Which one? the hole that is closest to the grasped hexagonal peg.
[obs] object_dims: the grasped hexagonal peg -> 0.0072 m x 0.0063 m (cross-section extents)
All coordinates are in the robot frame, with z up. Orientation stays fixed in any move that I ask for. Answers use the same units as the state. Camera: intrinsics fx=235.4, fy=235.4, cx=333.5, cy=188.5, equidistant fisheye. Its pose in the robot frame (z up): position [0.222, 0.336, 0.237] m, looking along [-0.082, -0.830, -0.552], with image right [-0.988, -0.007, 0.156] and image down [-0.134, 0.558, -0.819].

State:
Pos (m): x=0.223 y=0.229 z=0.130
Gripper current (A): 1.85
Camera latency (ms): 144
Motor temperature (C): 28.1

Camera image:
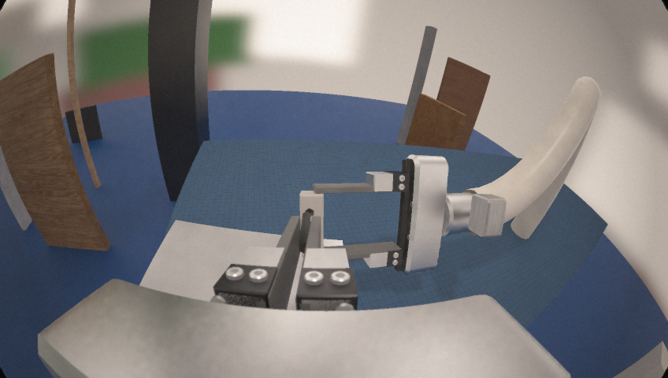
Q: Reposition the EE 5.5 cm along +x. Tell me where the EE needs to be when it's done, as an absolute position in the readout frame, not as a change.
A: x=0.278 y=0.229 z=0.130
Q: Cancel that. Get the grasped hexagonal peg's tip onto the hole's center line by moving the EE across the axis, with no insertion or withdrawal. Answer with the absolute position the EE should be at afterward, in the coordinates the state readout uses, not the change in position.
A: x=0.221 y=0.229 z=0.131
